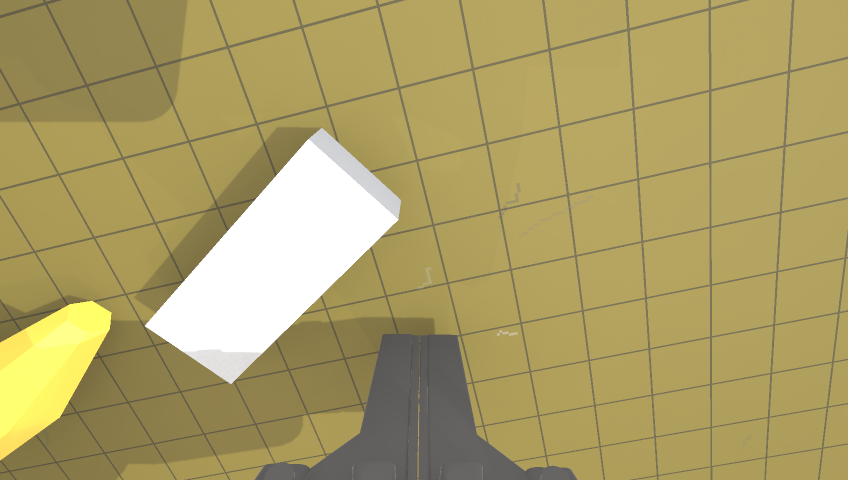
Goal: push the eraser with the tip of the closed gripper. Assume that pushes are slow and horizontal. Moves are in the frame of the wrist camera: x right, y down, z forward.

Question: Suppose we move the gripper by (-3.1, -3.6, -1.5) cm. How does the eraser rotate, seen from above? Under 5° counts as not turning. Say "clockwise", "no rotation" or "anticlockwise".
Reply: anticlockwise

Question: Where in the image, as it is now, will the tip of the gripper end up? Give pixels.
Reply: (269, 206)

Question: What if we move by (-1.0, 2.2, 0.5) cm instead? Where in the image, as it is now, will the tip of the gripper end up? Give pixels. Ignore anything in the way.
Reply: (378, 442)
